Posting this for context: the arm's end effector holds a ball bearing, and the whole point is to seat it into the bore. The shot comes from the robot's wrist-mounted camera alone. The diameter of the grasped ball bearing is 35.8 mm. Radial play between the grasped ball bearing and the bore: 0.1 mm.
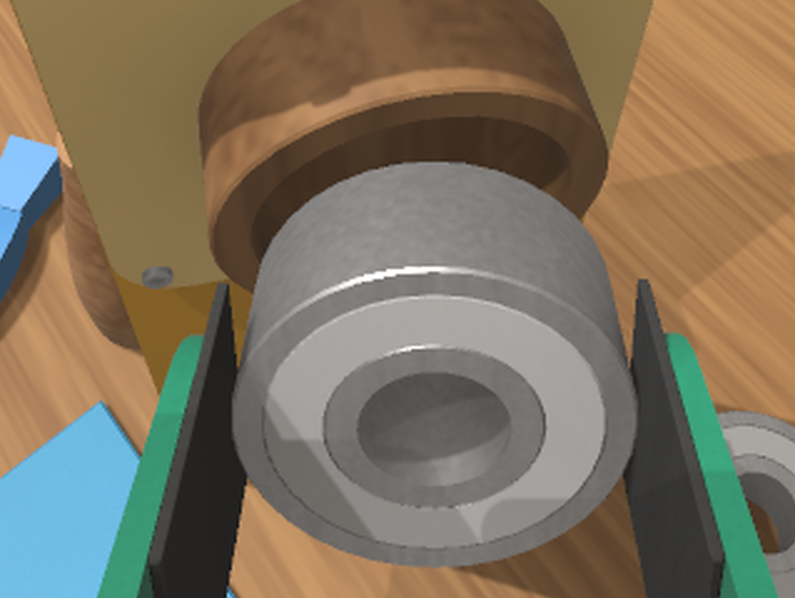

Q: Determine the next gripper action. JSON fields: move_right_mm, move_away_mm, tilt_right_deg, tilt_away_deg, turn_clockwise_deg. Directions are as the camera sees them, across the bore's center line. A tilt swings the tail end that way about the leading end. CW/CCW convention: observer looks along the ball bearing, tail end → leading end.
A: {"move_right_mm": 0.5, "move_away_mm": 2.8, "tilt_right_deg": 9, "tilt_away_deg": 24, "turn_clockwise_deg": 0}
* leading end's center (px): (433, 310)
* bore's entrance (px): (415, 213)
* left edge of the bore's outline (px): (255, 254)
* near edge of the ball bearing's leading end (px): (411, 162)
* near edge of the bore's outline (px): (394, 125)
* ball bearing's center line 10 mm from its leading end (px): (433, 389)
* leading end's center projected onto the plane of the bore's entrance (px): (407, 202)
